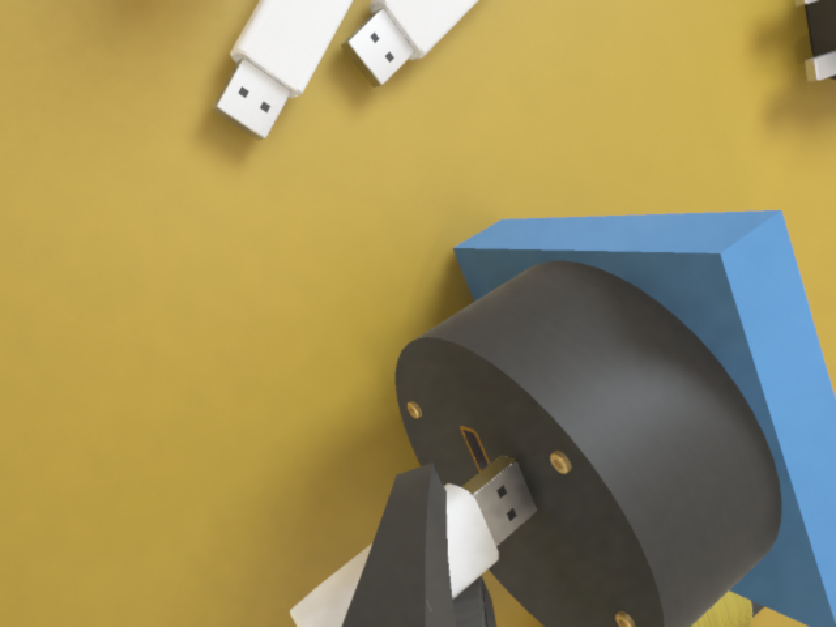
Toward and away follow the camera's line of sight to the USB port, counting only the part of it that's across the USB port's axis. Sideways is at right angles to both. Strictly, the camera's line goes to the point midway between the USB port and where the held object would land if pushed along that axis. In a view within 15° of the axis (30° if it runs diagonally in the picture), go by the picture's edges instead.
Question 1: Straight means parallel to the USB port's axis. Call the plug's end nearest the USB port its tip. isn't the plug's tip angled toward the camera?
no

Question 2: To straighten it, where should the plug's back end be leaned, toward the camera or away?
It should be leaned away from the camera.

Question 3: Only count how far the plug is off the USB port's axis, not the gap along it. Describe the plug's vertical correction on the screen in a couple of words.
Move it up

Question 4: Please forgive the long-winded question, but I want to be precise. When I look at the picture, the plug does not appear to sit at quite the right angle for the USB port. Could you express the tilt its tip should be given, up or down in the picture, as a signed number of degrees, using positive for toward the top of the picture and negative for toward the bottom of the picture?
-2.3°

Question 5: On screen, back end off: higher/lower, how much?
Lower, 2.3°

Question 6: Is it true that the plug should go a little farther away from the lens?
Yes
